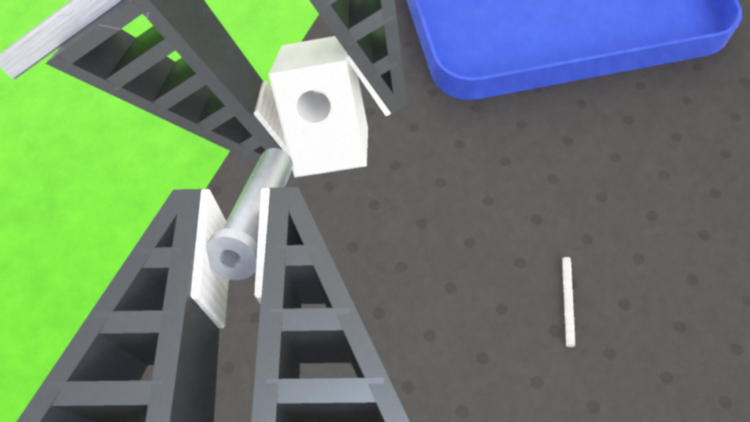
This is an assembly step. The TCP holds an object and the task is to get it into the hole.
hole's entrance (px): (313, 107)
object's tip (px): (276, 162)
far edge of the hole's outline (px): (308, 123)
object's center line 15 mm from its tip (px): (254, 209)
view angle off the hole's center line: 20 degrees
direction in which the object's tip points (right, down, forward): [0.14, -0.57, 0.81]
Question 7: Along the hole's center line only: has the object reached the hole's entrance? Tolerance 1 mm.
no
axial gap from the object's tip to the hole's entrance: 29 mm
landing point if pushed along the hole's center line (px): (293, 108)
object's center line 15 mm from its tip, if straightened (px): (264, 200)
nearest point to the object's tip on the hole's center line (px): (300, 162)
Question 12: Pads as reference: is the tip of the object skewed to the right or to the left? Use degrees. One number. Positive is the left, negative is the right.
-8
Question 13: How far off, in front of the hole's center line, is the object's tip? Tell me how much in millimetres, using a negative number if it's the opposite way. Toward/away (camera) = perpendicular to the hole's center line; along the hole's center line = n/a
-1
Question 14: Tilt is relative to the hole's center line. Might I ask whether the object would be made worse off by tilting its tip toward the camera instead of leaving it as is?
Yes
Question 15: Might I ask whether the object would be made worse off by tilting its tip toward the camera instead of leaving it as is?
Yes
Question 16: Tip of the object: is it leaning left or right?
Right.
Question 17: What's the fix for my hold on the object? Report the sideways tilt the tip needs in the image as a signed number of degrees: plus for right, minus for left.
-5°
